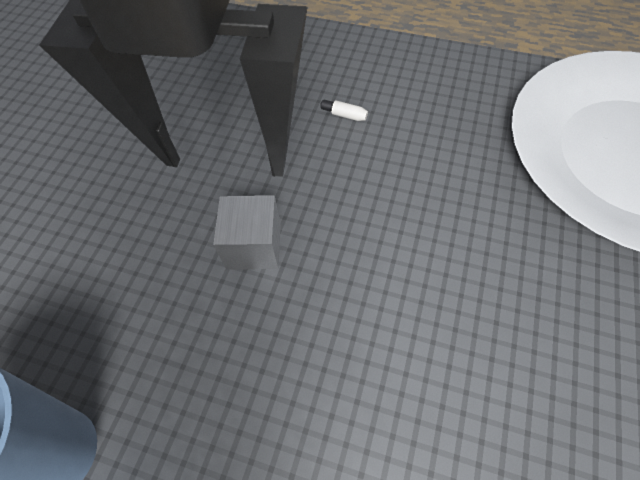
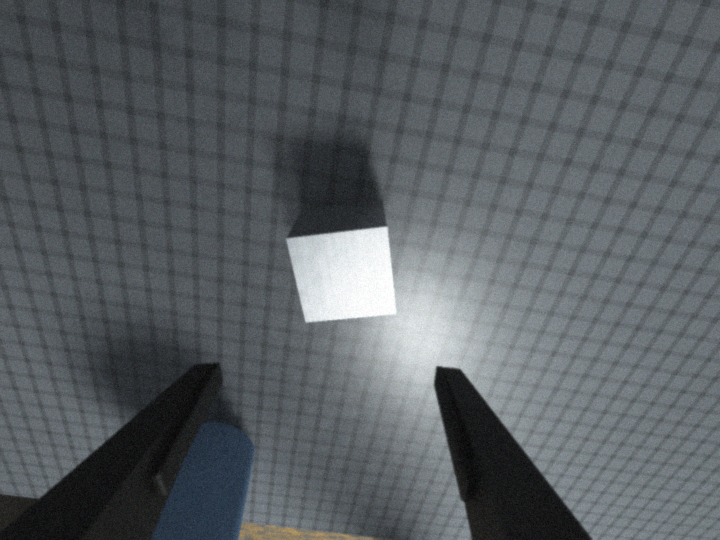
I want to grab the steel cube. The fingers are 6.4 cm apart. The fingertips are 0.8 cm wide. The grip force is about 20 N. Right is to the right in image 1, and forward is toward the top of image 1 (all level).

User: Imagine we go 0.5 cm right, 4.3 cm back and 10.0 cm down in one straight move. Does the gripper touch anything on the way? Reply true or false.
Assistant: false
